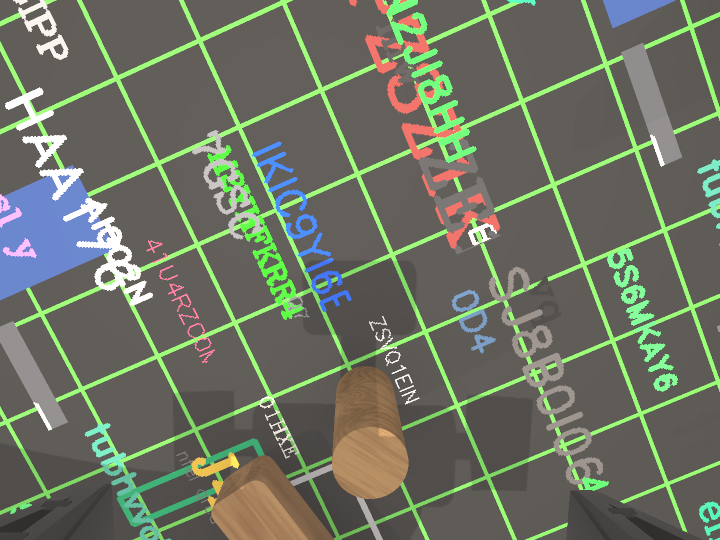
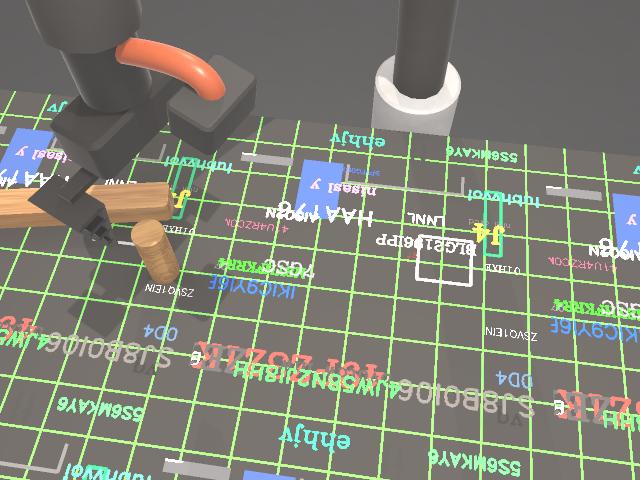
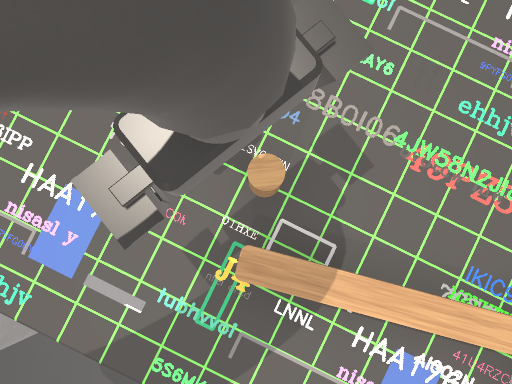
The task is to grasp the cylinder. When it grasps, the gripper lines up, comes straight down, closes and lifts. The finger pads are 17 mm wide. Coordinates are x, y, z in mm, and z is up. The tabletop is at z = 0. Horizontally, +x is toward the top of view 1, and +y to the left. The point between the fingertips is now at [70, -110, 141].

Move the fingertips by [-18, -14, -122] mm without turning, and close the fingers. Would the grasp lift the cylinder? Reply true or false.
true

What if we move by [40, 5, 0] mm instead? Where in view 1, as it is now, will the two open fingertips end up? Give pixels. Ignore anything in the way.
[79, 340] and [555, 349]

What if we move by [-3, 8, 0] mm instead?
[78, 530] and [530, 535]

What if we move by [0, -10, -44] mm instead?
[208, 432] and [546, 438]

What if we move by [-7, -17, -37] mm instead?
[227, 465] and [576, 470]

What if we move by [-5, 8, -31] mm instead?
[129, 471] and [494, 476]

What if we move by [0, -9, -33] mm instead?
[195, 450] and [557, 456]
